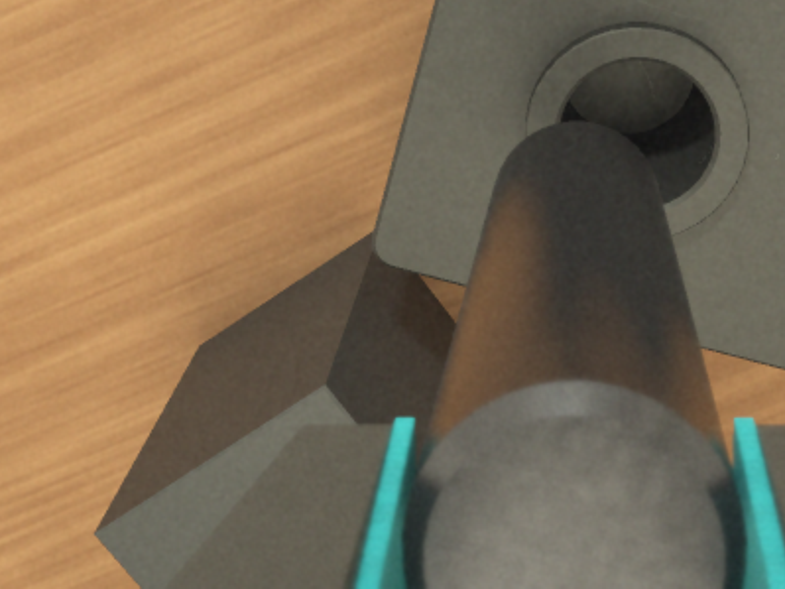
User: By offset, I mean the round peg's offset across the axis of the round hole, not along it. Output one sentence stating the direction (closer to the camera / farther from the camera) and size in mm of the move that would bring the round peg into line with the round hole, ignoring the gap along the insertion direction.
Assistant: Move it 3.0 mm farther from the camera.
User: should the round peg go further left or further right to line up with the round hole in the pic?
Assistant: further right
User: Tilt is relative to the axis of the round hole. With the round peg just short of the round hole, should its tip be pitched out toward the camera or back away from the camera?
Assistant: Out toward the camera
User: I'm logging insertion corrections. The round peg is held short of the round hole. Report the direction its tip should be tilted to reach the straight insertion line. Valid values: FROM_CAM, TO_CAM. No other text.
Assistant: TO_CAM
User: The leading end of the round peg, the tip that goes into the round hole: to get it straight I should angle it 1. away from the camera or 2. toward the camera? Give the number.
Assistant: 2
